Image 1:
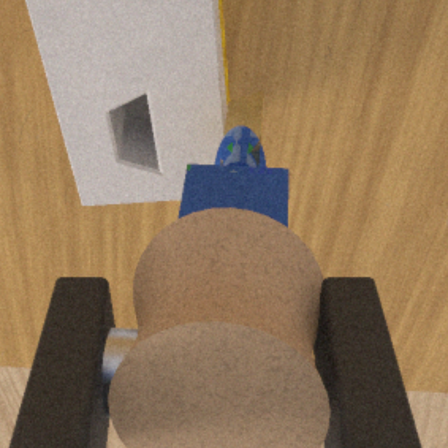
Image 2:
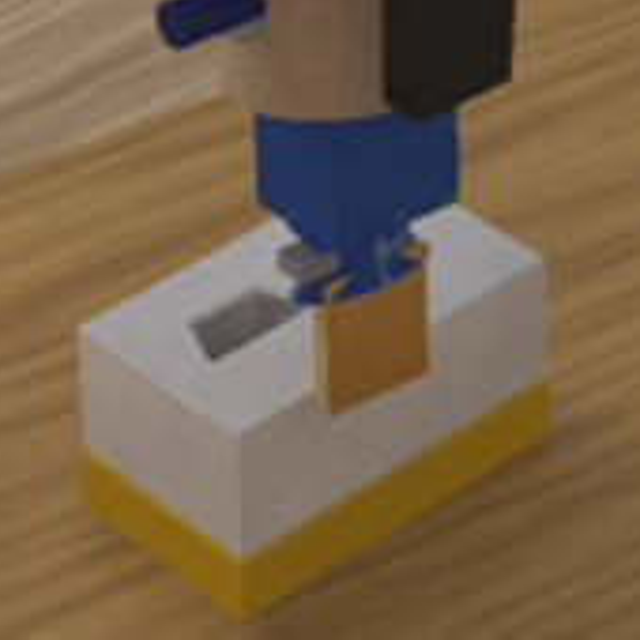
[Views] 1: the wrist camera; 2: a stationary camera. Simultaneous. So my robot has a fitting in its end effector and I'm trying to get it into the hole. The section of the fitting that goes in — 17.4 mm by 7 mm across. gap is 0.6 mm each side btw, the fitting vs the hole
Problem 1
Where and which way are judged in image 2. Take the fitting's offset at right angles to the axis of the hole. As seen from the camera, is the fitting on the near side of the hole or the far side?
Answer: near

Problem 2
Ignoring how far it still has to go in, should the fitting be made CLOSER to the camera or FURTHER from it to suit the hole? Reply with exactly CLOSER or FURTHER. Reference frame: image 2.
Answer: FURTHER

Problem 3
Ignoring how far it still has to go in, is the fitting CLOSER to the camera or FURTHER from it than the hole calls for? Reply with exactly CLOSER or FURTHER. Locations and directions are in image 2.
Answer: CLOSER

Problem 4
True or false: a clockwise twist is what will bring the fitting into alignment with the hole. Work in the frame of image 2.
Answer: False

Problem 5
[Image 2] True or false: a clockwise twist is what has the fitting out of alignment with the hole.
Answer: True

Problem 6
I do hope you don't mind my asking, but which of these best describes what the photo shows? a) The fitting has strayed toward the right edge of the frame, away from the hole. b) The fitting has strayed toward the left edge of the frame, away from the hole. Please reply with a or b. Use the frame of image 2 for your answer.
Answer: a

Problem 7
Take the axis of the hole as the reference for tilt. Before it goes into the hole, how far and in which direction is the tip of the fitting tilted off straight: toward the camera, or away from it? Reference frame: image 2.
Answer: 5° toward the camera

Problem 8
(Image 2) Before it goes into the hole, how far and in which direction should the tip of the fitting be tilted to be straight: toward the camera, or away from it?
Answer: 5° away from the camera
